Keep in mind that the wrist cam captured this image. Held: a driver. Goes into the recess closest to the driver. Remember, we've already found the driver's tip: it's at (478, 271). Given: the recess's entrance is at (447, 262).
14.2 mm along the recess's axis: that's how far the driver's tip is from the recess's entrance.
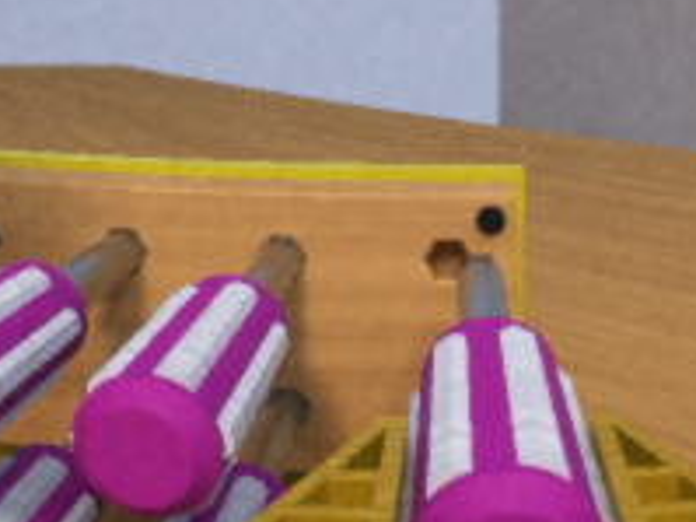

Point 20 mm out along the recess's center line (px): (446, 286)
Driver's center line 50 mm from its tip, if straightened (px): (483, 350)
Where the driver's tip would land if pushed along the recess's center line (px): (478, 255)
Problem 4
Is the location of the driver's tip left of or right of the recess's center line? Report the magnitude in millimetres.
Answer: Right, 6.6 mm
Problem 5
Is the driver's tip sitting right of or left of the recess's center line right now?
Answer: Right
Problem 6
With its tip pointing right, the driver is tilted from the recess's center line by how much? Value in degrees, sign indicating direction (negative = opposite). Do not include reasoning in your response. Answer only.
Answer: -0.7
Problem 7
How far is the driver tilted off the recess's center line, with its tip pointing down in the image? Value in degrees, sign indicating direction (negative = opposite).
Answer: -0.2
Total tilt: 0.8°
